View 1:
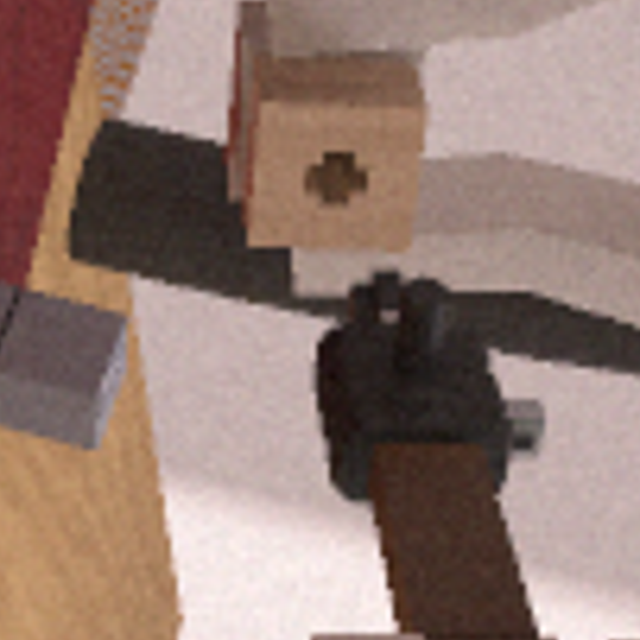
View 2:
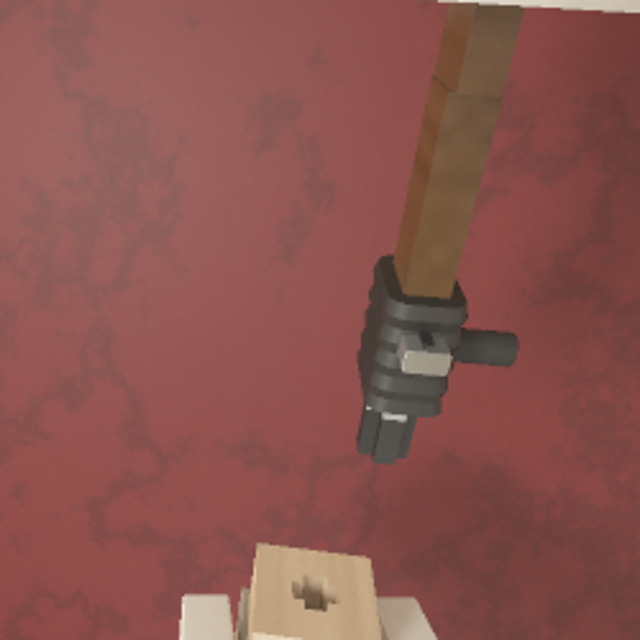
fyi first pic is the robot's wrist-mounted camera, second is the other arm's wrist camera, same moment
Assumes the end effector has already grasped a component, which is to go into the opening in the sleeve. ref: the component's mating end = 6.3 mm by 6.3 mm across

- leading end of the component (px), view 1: (381, 294)
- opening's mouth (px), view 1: (336, 179)
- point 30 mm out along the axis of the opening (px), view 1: (366, 339)
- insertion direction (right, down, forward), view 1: [-0.05, -0.43, 0.90]
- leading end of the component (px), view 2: (380, 449)
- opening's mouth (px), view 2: (315, 592)
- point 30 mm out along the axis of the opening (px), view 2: (349, 432)
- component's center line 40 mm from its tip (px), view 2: (453, 136)
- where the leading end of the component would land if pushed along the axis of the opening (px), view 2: (343, 602)
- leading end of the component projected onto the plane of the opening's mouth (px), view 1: (350, 146)

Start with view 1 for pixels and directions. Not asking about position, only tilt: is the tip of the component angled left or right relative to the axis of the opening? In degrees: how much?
left, 2 deg

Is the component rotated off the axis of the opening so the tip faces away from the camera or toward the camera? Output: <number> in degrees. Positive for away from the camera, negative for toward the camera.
-1

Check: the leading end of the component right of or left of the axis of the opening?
right

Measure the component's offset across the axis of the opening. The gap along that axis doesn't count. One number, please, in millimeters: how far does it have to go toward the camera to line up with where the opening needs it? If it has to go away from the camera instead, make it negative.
-3.8 mm

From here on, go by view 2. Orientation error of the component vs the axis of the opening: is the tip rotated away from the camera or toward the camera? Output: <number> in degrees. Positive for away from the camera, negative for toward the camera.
2

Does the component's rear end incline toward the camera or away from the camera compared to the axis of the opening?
toward
